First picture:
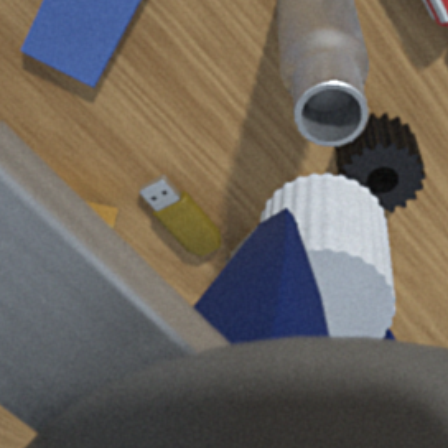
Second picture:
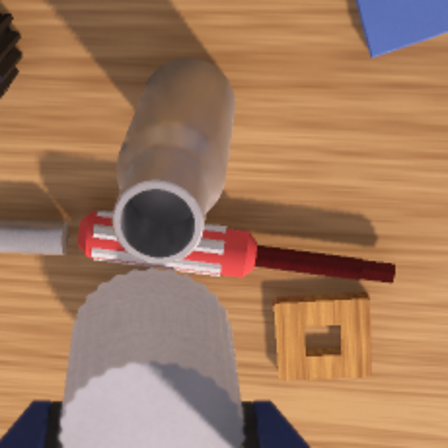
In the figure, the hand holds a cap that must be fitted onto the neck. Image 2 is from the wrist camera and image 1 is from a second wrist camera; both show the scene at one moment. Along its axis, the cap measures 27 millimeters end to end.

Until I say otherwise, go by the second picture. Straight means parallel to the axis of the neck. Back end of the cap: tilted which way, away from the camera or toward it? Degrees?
Toward the camera, 1.7°
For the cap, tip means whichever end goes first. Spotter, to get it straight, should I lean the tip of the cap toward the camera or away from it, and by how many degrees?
Toward the camera, 1.7°
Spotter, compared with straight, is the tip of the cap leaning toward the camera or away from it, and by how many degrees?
Away from the camera, 1.7°
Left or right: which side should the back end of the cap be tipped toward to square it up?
Left
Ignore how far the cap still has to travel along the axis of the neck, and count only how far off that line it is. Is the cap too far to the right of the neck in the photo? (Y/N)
Y
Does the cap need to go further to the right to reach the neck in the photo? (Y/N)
N
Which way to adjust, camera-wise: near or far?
Far.
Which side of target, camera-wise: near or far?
Near.
